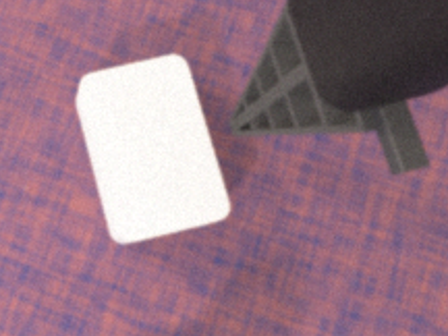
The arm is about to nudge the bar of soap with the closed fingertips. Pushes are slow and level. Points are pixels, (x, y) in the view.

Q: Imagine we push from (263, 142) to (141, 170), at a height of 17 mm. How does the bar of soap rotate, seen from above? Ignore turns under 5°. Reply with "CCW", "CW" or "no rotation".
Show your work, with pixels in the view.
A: In the view, it goes mostly left.
The center of mass is at (148, 150).
The push's line passes below the center of mass.
Pushing left, below the center of mass, turns it clockwise.
Answer: CW
